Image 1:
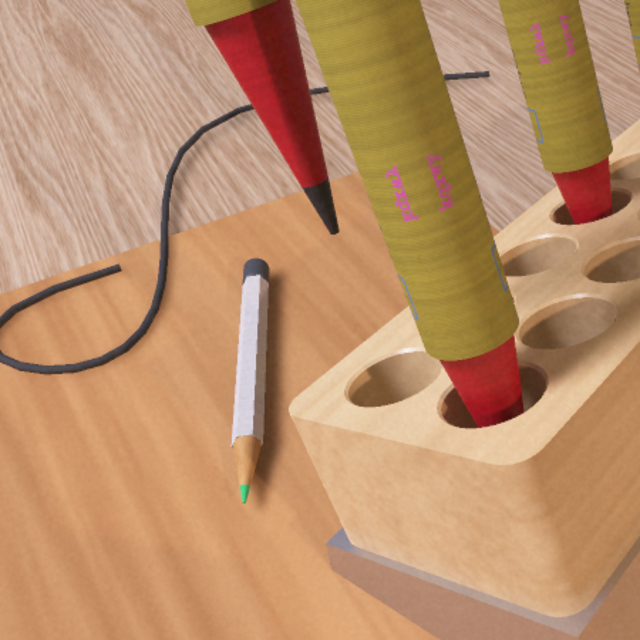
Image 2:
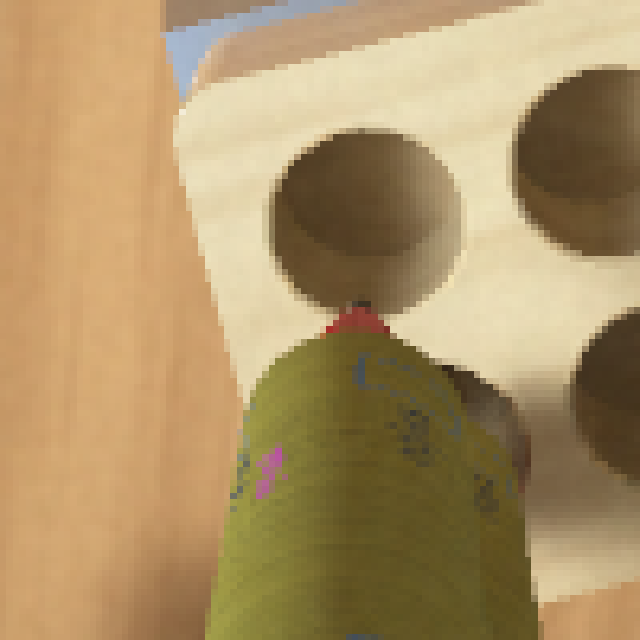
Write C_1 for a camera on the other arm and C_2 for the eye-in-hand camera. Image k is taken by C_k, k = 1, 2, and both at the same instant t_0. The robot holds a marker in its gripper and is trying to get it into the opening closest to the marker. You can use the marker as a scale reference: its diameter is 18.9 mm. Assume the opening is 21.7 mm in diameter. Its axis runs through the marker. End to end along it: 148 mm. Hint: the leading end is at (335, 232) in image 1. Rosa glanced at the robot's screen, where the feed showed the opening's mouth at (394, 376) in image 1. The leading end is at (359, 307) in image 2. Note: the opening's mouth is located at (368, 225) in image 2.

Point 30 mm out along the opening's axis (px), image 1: (345, 254)
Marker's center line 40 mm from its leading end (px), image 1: (256, 34)
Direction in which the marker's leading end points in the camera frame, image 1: [0.29, 0.84, 0.46]
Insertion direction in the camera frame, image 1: [0.29, 0.84, 0.46]
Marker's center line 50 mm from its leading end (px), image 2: (354, 456)
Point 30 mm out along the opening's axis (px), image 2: (366, 289)
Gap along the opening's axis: 35.4 mm
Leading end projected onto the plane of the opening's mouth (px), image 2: (362, 230)
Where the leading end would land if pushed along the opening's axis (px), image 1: (392, 378)
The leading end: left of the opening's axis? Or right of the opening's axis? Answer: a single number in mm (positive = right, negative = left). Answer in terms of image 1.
-0.4
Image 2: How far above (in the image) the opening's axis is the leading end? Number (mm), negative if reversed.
-0.5
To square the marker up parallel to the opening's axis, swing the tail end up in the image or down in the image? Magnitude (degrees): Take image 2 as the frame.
0.0 degrees
